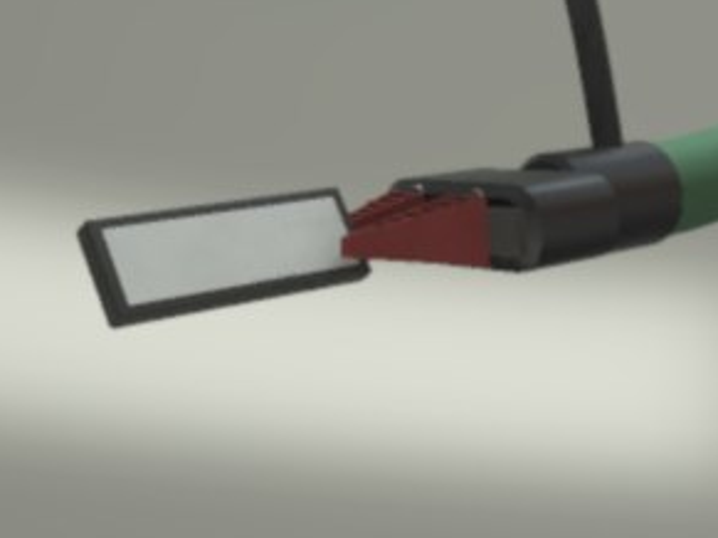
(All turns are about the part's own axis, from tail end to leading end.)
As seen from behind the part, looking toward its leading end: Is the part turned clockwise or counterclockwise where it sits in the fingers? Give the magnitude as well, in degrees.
Clockwise, 30.3°

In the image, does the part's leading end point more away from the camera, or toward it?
Toward

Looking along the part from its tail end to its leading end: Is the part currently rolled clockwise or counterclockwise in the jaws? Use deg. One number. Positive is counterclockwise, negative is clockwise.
-30.3

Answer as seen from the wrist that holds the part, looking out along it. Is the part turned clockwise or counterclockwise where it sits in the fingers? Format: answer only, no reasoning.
Clockwise
